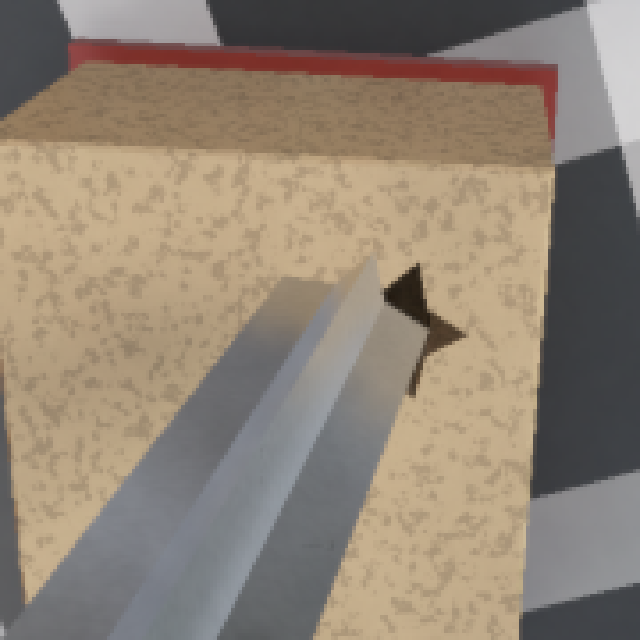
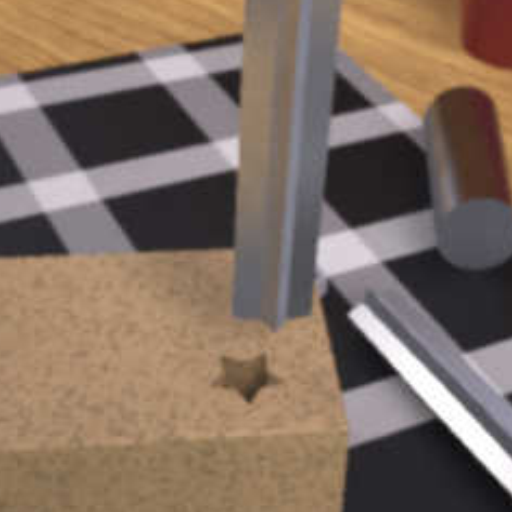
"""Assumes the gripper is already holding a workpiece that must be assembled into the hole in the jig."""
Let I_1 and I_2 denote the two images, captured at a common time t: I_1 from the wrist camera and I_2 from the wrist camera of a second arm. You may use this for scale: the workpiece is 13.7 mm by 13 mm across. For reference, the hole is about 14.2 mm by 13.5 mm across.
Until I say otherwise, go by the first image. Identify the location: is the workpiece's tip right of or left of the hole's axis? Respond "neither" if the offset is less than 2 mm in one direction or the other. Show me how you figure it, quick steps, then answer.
Leading end at (349, 324), hole at (393, 331)
Gap along the axis ≈ 11.8 mm
Pushed straight in, it lands at (359, 285)
Its miss has a component of 42.2 px left
Scale that way ≈ 10.33 px/mm
Offset = 42.2 / 10.33 = 4.1 mm
So: Left

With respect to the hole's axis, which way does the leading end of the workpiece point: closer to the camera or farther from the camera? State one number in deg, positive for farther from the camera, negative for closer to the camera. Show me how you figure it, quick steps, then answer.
If it were straight, the workpiece would be seen about 19° from end-on
It's seen about 18° from end-on
Its back end leans 19 - 18 = 1° closer to the camera, so its leading end points farther from the camera
So: 1

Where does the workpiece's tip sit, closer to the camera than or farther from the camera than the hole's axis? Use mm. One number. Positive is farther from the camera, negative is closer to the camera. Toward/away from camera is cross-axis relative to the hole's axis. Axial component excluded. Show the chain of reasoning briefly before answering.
The first image: leading end at (349, 324), hole at (393, 331)
The second image: leading end at (269, 311), hole at (246, 376)
Let g be the gap along the axis, d the offset away from the first image's camera, and s the offset to the right in the first image
s ≈ -4.1 mm
In the first image it looks 0.2 mm out along the axis: 0.32 g + 0.95 d + 0.04 s = 0.2
In the second image it looks 11.3 mm out along the axis: 0.74 g + 0.06 d - 0.67 s = 11.3
Solving: g = 11.9 mm, d = -3.6 mm
So: -3.6

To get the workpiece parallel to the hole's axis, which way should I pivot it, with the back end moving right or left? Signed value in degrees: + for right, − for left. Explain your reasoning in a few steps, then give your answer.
Leading end at (349, 324)
50 mm back along its center line: (225, 550)
If it were straight, that would be at (281, 585)
The difference has a component of 61.8 px left
At about 16.65 px/mm, that's 61.8 / 16.65 = 3.7 mm
Its back end leans asin(3.7 / 50) = 4° that way, so its leading end points right
So: 4

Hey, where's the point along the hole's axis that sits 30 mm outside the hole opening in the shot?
(371, 450)

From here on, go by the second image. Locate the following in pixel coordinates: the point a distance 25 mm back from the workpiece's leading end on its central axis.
(278, 180)

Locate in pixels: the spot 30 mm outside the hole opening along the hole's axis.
(247, 235)

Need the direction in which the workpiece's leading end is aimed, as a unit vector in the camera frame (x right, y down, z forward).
[-0.08, 0.76, 0.65]

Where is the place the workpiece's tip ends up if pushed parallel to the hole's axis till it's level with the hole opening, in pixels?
(268, 362)
